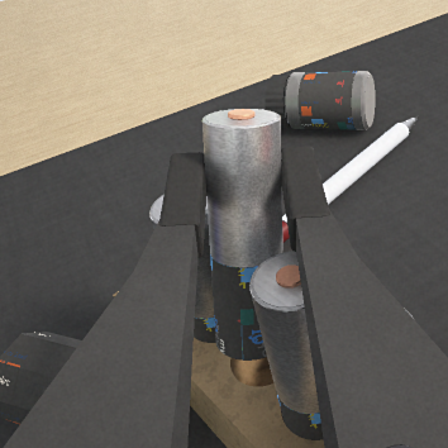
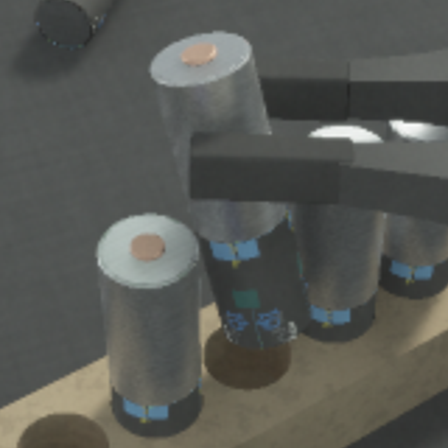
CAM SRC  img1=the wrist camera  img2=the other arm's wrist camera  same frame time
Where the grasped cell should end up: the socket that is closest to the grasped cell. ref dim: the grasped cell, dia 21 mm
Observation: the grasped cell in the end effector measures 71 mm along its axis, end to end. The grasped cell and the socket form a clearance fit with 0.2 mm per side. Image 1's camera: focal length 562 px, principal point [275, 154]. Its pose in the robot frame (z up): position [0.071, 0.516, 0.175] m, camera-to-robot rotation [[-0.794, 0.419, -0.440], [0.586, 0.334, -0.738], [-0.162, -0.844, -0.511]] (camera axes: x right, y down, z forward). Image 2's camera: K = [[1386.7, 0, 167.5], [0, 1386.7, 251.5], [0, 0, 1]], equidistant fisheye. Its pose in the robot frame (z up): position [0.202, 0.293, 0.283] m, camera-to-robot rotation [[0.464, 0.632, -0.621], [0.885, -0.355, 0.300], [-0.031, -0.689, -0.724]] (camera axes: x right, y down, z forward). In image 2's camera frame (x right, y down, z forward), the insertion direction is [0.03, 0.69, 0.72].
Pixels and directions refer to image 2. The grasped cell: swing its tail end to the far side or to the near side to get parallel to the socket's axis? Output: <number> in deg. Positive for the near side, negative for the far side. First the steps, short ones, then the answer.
If it were straight, the grasped cell would be seen about 41° from end-on
It's seen about 51° from end-on
Its tail end leans 51 - 41 = 10° to the far side, so its tip points to the near side
So: +10
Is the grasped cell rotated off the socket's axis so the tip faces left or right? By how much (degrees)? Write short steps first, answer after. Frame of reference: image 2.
Tip at [267, 319]
50 mm back along its center line: [221, 139]
If it were straight, that would be at [272, 159]
The difference has a component of 52.1 px left
At about 4.83 px/mm, that's 52.1 / 4.83 = 10.8 mm
Its tail end leans asin(10.8 / 50) = 12° that way, so its tip points right
So: Right, 12°
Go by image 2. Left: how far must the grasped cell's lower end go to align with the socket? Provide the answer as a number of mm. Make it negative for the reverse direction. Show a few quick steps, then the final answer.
Tip at [267, 319], socket at [247, 354]
Gap along the axis ≈ 14.8 mm
Pushed straight in, it lands at [266, 360]
Its miss has a component of 19.0 px right
Scale that way ≈ 4.19 px/mm
Offset = 19.0 / 4.19 = 4.5 mm
So: +4.5
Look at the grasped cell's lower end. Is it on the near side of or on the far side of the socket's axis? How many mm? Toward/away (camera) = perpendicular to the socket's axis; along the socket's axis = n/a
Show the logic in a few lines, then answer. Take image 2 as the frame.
Image 2: tip at [267, 319], socket at [247, 354]
Image 1: tip at [250, 339], socket at [262, 357]
Let g be the gap along the axis, d the offset away from image 2's camera, and s the offset to the right in image 2
s ≈ 4.5 mm
In image 2 it looks 8.1 mm out along the axis: 0.63 g + 0.77 d - 0.01 s = 8.1
In image 1 it looks -2.2 mm across the axis (right is positive): 0.99 d - 0.14 s = -2.2
Solving: g = 14.9 mm, d = -1.6 mm
So: Near side, 1.6 mm
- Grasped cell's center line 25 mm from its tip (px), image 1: [247, 266]
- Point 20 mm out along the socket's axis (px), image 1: [251, 315]
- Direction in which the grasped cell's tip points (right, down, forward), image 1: [0.02, 0.95, 0.31]
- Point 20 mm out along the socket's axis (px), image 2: [248, 299]
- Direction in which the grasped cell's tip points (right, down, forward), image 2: [0.24, 0.78, 0.57]
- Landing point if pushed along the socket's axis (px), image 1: [258, 370]
